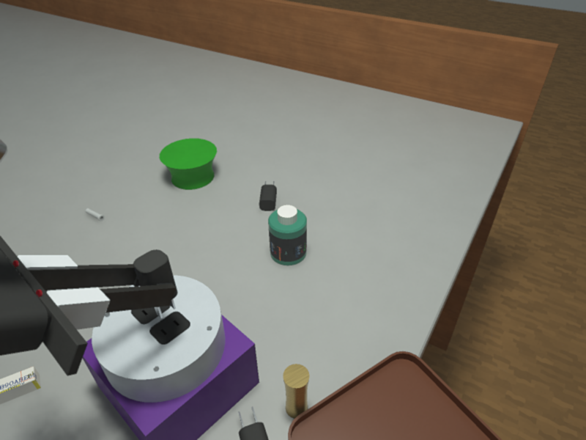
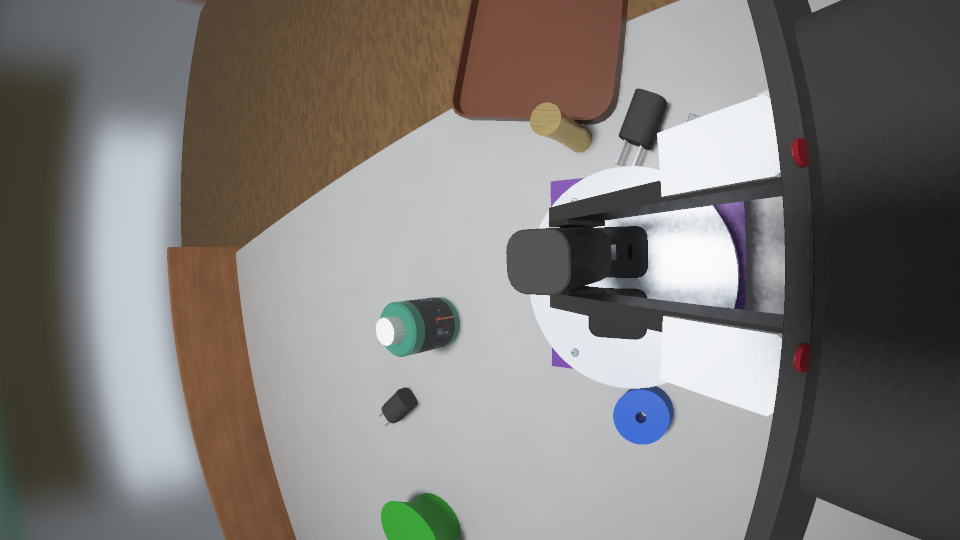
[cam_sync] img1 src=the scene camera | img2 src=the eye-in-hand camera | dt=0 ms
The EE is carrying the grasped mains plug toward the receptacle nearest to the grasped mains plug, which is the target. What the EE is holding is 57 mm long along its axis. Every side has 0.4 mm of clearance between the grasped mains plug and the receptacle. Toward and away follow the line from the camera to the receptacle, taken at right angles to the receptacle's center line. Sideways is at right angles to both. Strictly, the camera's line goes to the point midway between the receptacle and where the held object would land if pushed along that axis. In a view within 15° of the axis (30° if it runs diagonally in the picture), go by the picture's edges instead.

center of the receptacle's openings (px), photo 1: (170, 327)
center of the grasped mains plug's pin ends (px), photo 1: (166, 311)
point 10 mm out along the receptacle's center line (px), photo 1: (167, 320)
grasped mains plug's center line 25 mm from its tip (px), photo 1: (159, 290)
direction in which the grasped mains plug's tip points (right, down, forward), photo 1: [0.04, 0.80, 0.60]
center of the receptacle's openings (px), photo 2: (617, 252)
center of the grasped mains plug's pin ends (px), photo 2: (601, 252)
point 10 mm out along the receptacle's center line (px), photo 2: (611, 252)
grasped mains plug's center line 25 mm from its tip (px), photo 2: (577, 255)
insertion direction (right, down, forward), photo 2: [0.59, -0.02, 0.80]
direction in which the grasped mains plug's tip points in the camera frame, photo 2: [0.61, -0.08, 0.79]
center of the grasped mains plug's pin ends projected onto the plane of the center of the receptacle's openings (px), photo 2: (615, 252)
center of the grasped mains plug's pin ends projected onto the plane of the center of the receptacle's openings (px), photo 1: (171, 326)

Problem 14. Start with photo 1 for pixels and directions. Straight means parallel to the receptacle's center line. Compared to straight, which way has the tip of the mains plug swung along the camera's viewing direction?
Toward the camera
